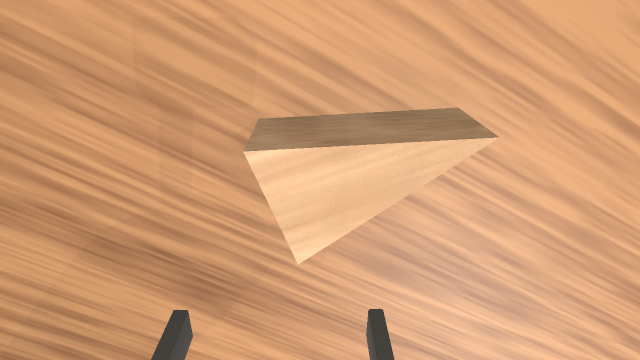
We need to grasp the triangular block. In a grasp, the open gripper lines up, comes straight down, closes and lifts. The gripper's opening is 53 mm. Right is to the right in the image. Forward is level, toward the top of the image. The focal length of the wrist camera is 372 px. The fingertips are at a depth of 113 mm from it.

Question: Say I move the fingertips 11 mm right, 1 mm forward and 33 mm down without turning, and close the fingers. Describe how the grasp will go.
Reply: The fingers miss it, and close on air.

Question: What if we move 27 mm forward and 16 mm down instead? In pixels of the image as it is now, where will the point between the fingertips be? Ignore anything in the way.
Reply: (279, 217)

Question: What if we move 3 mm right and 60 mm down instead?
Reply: (297, 218)

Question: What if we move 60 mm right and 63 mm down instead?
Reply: (421, 213)

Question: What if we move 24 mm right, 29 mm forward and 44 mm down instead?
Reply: (348, 172)

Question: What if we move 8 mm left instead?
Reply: (252, 321)

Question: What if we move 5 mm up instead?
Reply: (278, 334)

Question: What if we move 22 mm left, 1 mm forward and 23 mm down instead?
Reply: (221, 270)

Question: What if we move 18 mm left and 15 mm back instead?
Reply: (224, 355)
